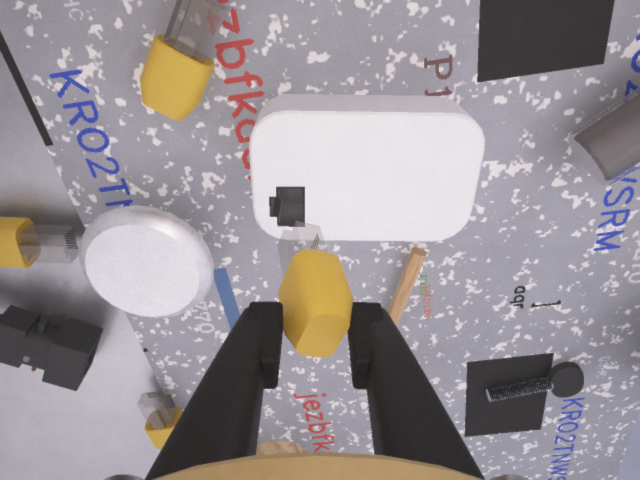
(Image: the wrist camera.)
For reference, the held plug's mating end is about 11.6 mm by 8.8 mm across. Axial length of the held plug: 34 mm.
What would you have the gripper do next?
Swing the held plug's rear end 10 deg left and 4 deg closer to the camera, pivoting on its tip. Twist it 20 deg counterclockwise, as seen from its rear end. Shift the held plug 3.4 mm left and 1.2 mm farther from the camera. Then guide it straight in.
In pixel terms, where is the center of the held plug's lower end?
[300, 240]
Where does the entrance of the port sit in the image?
[290, 207]
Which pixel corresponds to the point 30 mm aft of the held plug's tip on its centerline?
[319, 323]
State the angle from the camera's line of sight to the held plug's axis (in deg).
36 deg
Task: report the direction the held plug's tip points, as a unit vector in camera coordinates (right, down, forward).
[-0.17, -0.58, 0.79]
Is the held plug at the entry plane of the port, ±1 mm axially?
No
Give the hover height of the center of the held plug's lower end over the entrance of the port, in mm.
21.3 mm
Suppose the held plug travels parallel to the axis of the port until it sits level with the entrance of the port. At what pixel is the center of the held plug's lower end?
[302, 204]
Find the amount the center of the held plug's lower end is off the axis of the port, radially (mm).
3.6 mm
